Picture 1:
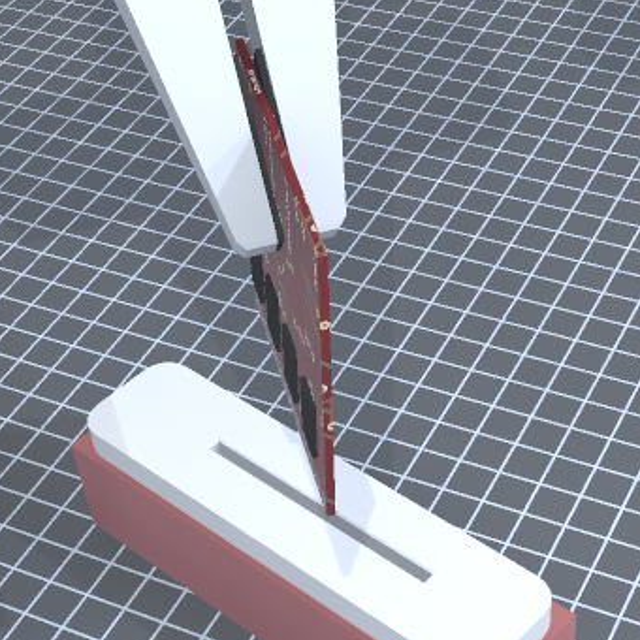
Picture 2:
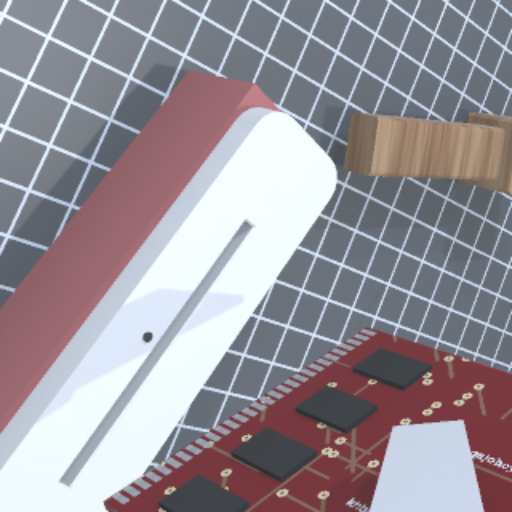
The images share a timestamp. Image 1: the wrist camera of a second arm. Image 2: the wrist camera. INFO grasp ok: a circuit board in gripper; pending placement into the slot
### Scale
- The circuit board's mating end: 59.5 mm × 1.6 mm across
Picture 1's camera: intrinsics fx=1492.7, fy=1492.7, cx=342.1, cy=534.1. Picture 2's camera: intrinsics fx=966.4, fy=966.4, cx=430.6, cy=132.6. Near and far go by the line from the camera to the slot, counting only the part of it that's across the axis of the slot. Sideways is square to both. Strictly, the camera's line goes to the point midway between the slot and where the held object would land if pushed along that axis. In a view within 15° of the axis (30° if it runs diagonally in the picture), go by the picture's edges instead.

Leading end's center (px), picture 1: [293, 402]
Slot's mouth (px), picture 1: [315, 507]
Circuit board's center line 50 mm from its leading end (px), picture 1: [280, 191]
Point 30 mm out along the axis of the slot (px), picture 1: [302, 401]
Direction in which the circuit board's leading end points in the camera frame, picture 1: [0.02, 0.63, 0.77]
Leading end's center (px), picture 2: [250, 407]
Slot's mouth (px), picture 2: [162, 347]
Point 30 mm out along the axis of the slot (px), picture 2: [249, 398]
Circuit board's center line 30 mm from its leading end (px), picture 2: [366, 460]
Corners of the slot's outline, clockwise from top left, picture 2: [246, 220], [253, 227], [70, 487], [59, 482]
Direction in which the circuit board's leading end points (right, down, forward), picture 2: [-0.74, -0.09, 0.67]
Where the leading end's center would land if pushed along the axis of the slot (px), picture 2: [163, 355]
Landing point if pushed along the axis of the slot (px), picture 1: [307, 508]
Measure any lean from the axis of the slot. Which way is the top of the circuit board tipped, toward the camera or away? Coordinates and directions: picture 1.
toward
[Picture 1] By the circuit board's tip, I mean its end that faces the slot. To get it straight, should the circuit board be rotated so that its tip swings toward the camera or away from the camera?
Toward the camera
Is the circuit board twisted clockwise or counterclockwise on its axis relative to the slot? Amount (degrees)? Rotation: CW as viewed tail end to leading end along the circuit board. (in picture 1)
Clockwise, 33.3°
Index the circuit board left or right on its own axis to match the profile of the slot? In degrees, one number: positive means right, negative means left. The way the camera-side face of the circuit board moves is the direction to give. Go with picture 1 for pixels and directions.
33.3
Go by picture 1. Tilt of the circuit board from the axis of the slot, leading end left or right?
Left
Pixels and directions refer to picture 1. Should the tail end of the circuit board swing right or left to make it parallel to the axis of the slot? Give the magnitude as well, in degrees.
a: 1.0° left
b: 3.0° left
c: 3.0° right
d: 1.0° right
b
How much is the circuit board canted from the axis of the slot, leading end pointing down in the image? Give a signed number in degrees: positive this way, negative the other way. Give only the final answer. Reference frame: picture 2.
4.1
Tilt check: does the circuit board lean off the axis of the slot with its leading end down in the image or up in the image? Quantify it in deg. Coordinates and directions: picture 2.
Down, 4.1°
